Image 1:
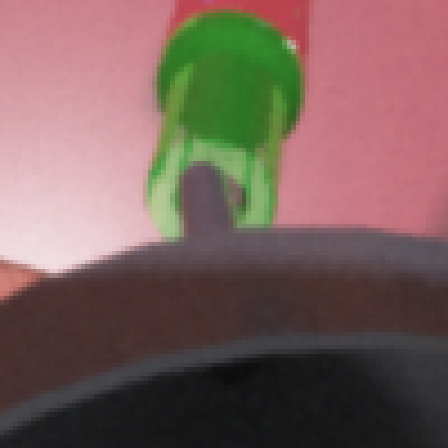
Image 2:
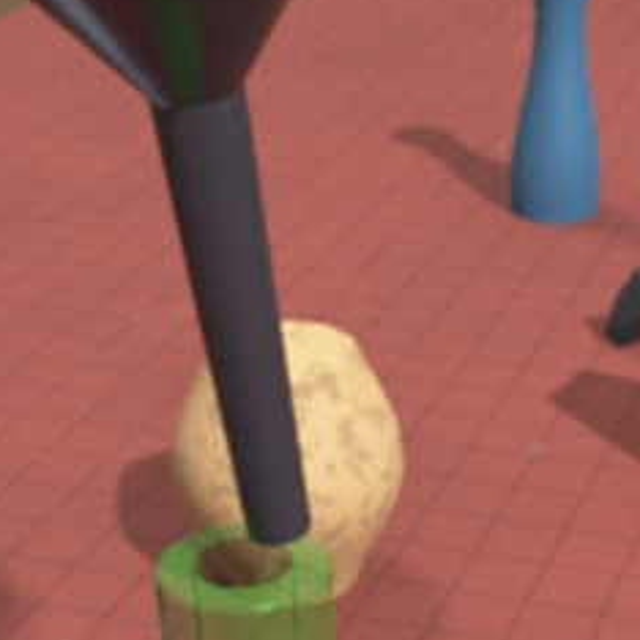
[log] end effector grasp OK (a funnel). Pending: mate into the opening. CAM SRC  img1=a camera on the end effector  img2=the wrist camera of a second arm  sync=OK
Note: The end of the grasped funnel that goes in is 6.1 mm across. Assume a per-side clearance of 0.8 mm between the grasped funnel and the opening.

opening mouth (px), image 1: (210, 202)
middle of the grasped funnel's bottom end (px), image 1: (202, 184)
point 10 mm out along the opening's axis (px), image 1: (202, 248)
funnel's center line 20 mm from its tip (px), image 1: (219, 281)
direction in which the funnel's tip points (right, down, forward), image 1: [-0.24, -0.57, 0.78]
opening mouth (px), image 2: (242, 562)
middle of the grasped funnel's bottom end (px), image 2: (279, 526)
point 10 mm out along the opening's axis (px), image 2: (234, 442)
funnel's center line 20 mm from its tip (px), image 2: (232, 279)
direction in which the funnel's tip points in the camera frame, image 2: [0.12, 0.77, 0.63]
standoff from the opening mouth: 4.6 mm
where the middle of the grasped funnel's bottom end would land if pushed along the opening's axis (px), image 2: (282, 580)
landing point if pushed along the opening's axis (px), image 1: (206, 164)

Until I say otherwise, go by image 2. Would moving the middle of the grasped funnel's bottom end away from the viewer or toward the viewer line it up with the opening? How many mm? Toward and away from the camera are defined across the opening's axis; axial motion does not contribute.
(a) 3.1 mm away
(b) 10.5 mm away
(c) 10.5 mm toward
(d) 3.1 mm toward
a

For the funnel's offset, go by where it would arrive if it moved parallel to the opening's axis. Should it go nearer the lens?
No

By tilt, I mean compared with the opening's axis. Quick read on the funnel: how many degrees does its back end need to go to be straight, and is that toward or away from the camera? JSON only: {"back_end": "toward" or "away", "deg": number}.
{"back_end": "away", "deg": 6}

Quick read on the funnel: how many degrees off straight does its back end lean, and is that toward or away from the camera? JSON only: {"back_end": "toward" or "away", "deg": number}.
{"back_end": "toward", "deg": 6}

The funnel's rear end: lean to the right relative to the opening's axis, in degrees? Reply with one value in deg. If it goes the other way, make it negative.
-6

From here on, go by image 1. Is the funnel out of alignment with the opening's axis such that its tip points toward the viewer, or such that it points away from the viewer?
away
